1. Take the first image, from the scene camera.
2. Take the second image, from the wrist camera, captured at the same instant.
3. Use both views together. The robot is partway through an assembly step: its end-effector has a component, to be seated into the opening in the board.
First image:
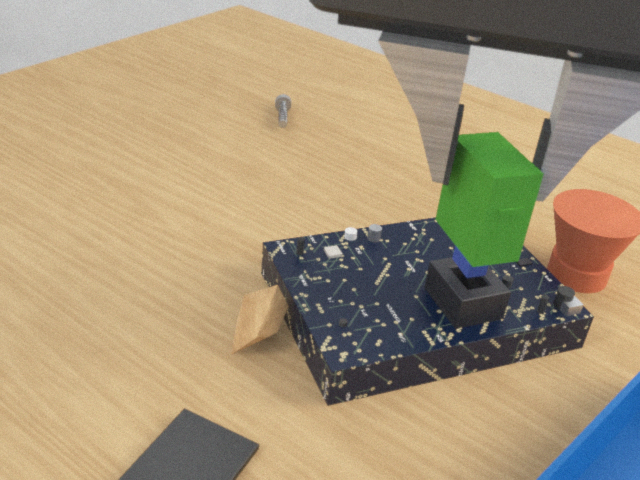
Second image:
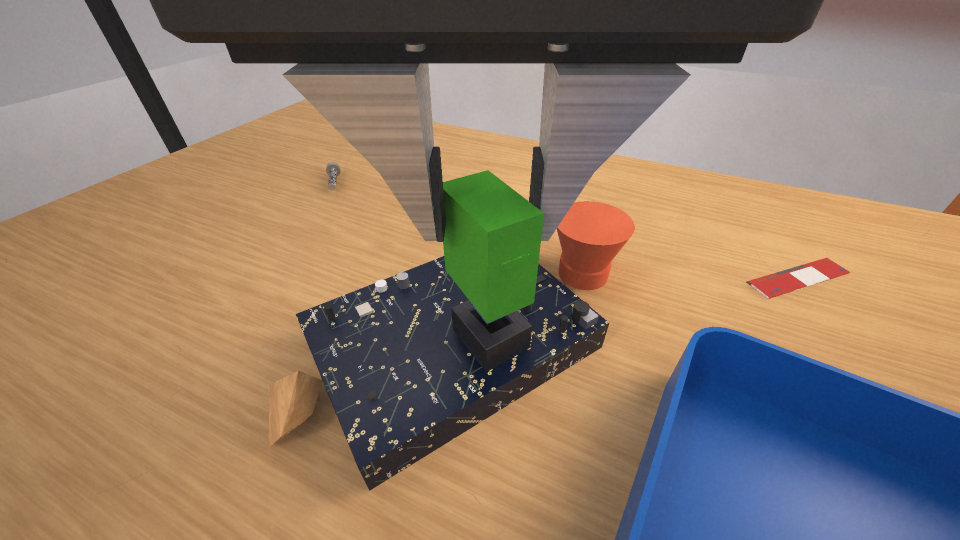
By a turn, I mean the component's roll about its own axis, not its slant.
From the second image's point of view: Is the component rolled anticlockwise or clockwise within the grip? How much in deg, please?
Anticlockwise, 31°
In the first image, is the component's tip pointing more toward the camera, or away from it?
Away
